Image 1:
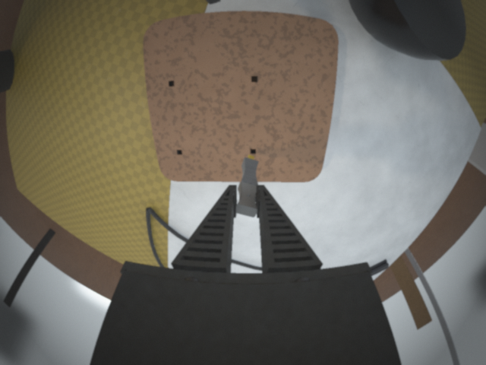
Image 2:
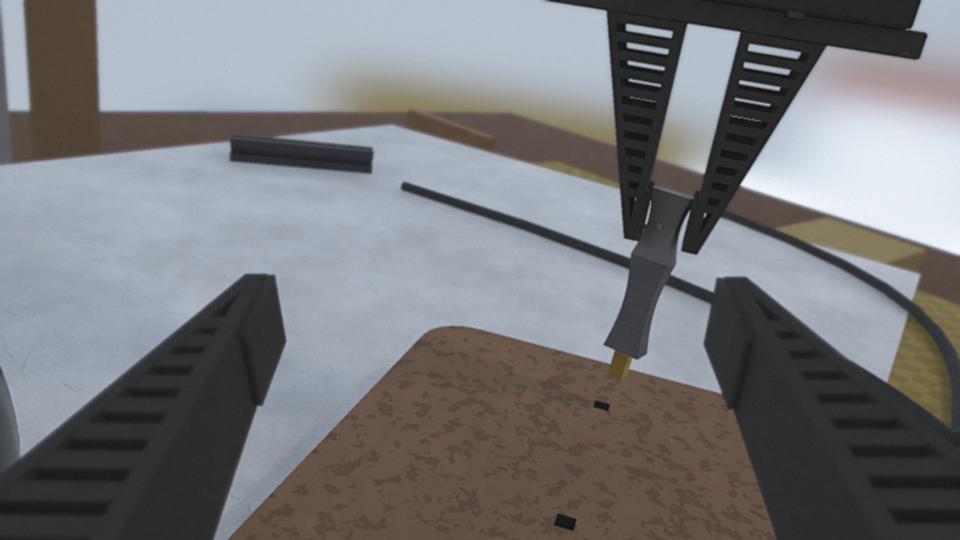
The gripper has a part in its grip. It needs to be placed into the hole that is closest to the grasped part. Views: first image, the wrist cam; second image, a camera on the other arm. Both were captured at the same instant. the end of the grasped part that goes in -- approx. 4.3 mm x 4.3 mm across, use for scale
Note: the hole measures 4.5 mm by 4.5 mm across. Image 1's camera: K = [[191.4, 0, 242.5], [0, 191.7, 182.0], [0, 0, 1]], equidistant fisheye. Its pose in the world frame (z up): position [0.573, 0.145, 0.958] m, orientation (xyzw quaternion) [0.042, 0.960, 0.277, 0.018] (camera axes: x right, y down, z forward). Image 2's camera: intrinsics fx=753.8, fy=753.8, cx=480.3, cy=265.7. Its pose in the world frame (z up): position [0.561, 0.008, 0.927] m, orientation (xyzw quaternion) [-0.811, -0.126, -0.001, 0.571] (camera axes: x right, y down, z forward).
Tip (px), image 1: (250, 157)
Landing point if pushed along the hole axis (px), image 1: (250, 152)
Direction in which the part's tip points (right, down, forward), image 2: [-0.23, 0.93, 0.27]
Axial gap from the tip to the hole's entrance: 10 mm
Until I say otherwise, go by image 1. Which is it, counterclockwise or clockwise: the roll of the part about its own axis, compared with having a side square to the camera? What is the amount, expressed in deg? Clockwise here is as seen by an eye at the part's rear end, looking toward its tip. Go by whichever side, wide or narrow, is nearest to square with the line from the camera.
Unclear from this view: probably between 21 deg clockwise and 26 deg counterclockwise. A closer look or another angle would help.
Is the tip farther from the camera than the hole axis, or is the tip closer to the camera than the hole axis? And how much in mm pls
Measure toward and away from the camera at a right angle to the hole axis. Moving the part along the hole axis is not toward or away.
0 mm
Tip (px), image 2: (616, 375)
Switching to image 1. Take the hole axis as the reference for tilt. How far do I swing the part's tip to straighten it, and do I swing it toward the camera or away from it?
5°, away from the camera
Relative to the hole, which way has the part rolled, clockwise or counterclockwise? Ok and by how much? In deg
Can't tell exactly from this view: probably between 34 deg clockwise and 2 deg clockwise. I'd look again from closer, or from another side.
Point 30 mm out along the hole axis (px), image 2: (623, 311)
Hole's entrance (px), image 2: (601, 405)
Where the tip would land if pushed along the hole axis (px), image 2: (609, 406)
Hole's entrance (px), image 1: (253, 151)
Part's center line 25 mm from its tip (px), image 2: (642, 293)
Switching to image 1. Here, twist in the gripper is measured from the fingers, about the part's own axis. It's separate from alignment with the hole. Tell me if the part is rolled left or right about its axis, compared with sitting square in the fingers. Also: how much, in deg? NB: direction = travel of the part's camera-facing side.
Unclear from this view: probably between 4 deg left and 28 deg right. I'd look again from closer, or from another side.
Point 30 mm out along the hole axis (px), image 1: (254, 169)
